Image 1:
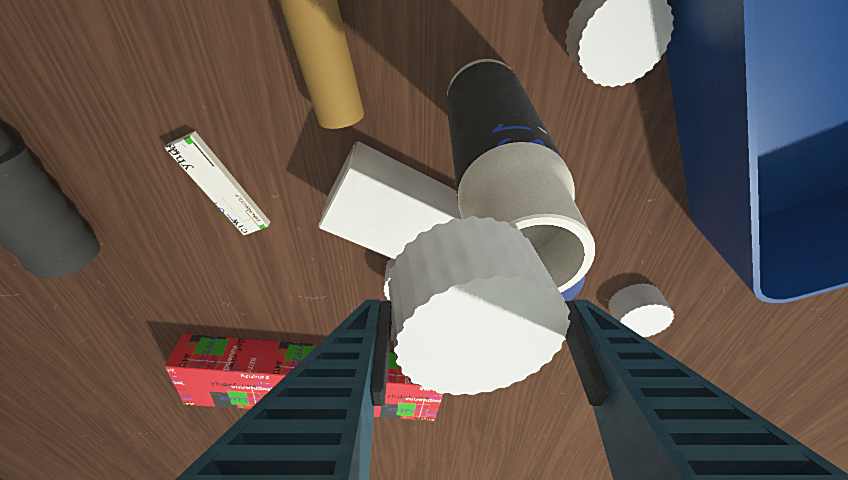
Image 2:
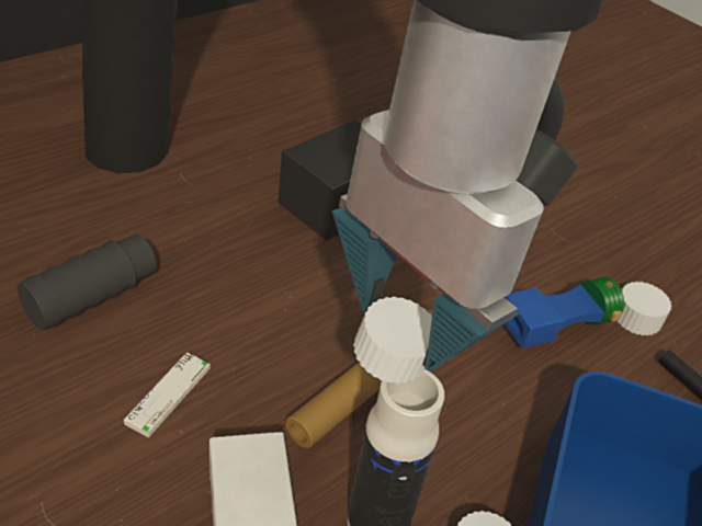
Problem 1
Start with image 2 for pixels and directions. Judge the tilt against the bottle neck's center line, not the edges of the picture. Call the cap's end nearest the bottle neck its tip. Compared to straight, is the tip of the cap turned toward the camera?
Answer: No
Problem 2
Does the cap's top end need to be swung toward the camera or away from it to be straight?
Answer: The top end needs to be swung away from the camera.
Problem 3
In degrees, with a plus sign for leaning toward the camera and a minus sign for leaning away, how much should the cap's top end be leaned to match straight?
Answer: -2°
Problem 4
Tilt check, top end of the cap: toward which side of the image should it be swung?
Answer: Left
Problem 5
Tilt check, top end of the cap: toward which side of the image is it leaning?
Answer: Right
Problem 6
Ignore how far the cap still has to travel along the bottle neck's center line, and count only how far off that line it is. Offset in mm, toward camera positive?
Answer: -11.7 mm
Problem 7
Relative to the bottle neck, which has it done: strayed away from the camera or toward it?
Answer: away
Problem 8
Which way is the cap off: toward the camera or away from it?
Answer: Away from the camera, 11.7 mm.
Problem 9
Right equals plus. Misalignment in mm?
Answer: -13.2 mm
